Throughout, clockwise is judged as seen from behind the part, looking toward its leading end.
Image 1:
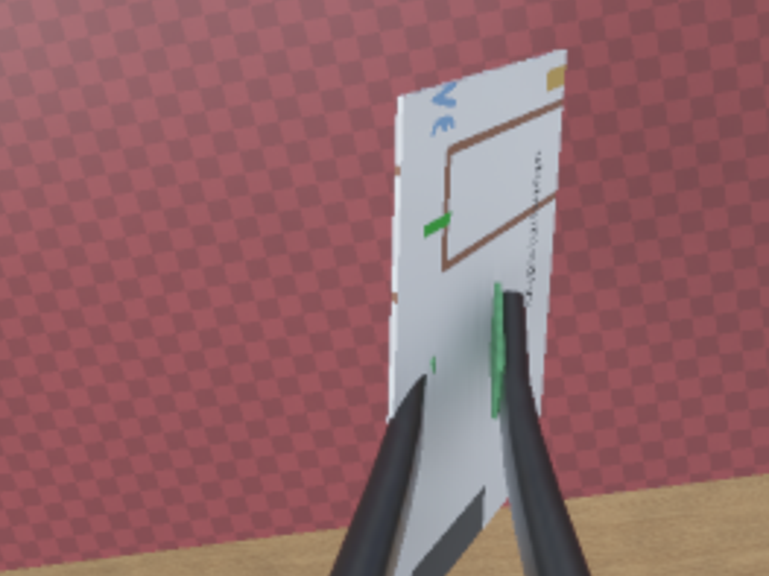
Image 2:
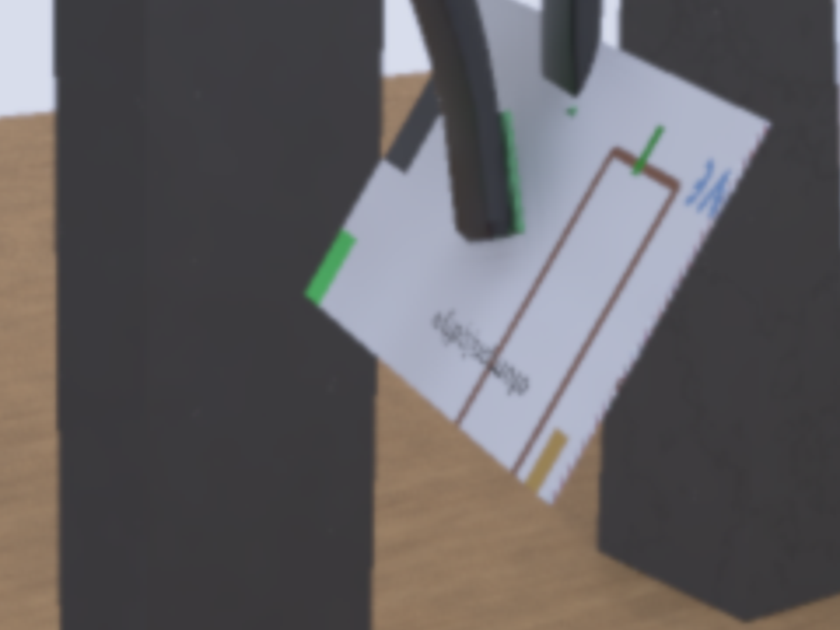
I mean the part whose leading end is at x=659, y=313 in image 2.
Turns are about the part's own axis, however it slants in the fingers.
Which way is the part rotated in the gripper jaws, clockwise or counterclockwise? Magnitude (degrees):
30° counterclockwise
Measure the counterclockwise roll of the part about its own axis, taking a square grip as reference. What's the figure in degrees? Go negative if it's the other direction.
30
